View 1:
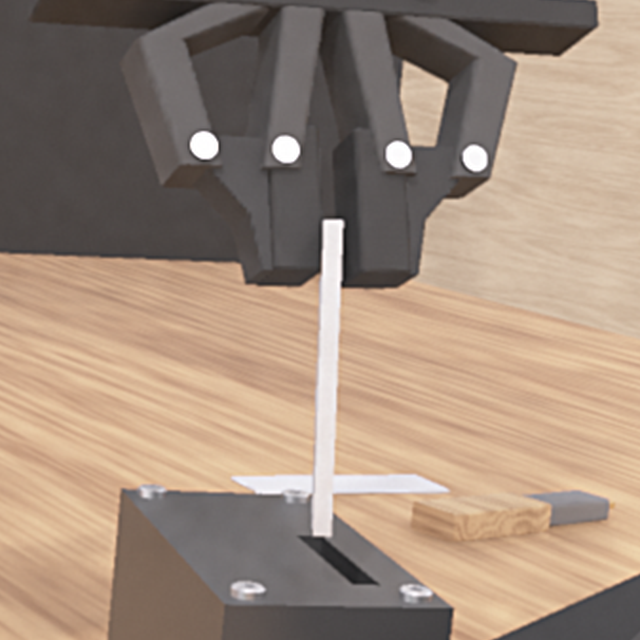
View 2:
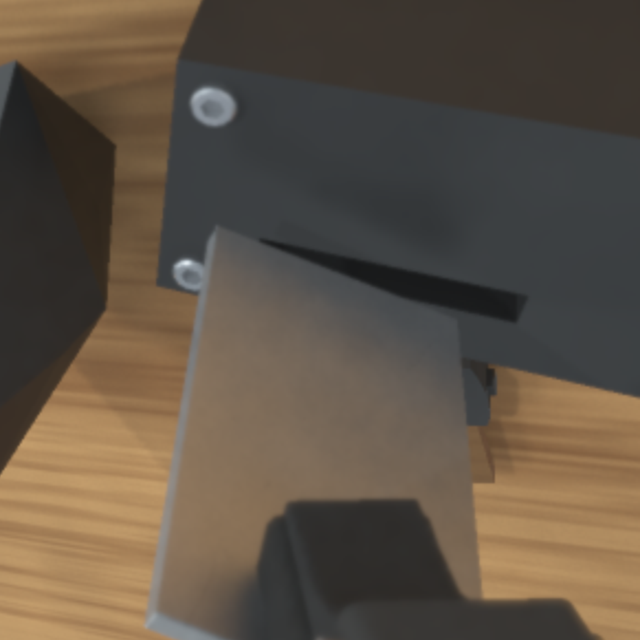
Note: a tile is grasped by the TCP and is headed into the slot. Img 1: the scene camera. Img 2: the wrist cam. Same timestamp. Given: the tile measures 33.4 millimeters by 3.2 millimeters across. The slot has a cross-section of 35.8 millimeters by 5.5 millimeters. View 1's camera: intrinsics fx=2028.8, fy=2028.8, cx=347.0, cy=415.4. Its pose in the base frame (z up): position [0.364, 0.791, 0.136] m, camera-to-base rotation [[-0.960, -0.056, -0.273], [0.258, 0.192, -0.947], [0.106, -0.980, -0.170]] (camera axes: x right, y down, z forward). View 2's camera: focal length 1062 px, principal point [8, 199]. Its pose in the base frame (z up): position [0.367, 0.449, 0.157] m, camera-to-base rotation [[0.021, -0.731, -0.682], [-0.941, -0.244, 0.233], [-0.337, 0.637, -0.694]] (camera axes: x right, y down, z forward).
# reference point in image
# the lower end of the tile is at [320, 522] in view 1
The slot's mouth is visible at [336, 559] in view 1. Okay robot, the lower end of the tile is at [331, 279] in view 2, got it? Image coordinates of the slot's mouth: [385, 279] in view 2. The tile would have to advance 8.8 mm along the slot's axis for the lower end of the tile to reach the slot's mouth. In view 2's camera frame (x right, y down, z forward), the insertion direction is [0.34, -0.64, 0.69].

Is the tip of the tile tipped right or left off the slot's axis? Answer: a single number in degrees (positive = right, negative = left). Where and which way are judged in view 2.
-5
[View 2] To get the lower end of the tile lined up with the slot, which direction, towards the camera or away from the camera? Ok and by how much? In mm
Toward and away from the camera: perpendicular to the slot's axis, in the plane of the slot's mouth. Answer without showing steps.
Away, 7.0 mm
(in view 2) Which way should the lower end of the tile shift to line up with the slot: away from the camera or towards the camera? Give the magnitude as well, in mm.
Away, 7.0 mm
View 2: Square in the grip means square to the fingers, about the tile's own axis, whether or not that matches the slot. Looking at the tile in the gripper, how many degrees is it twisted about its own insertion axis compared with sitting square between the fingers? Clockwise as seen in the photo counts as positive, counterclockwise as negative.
17°
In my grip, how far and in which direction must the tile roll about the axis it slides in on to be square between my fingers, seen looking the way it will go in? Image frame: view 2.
17° counterclockwise
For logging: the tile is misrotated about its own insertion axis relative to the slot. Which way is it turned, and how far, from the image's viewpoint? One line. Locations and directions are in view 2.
clockwise 17 degrees
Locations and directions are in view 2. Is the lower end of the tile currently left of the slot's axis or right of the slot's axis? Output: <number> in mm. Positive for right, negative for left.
-6.9
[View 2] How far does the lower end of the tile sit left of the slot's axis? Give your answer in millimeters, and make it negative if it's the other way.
6.9
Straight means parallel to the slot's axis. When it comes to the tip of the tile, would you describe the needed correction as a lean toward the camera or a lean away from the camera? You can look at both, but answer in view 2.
Toward
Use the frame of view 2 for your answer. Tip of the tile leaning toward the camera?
No
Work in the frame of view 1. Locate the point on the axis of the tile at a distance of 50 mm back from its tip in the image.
[330, 251]
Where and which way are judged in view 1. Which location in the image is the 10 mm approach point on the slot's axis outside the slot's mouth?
[342, 508]
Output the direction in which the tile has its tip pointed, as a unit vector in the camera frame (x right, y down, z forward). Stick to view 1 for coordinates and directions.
[-0.04, 0.99, 0.10]
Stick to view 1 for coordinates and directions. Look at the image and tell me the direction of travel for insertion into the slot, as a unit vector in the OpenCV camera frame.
[-0.11, 0.98, 0.17]
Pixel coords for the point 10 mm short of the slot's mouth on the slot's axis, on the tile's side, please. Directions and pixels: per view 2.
[378, 331]
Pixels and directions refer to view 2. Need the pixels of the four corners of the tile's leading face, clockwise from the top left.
[217, 224], [456, 318], [443, 333], [208, 241]
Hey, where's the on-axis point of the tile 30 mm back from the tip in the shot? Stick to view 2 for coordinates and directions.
[325, 463]
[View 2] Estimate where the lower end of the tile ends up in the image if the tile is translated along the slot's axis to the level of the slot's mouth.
[339, 235]
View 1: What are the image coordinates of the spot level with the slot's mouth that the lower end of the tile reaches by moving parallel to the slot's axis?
[316, 569]
